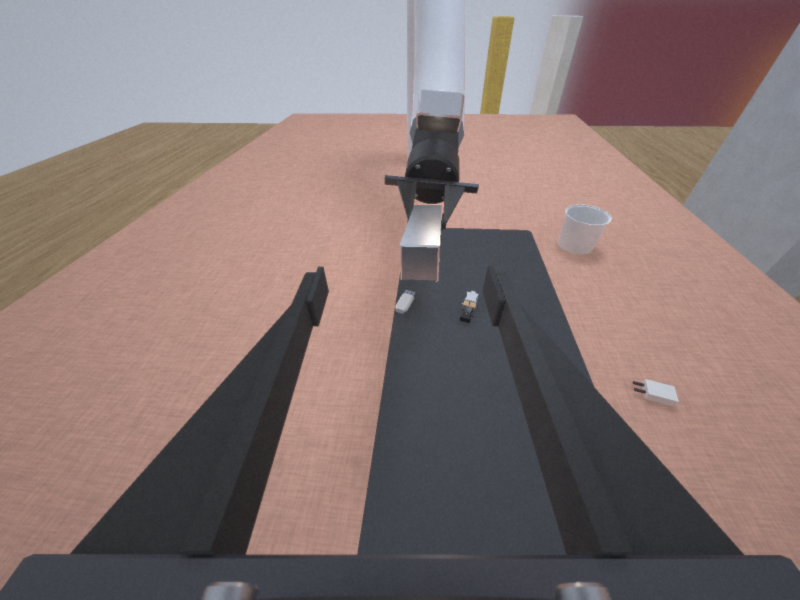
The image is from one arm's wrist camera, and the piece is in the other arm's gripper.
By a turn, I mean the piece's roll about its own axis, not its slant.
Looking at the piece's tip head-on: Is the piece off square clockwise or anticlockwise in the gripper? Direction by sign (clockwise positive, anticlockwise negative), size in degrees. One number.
-6
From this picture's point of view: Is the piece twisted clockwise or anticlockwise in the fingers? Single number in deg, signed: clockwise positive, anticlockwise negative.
-6
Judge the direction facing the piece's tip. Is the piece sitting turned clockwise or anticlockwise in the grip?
Anticlockwise
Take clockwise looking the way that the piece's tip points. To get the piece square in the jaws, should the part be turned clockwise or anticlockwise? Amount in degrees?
Anticlockwise, 6°
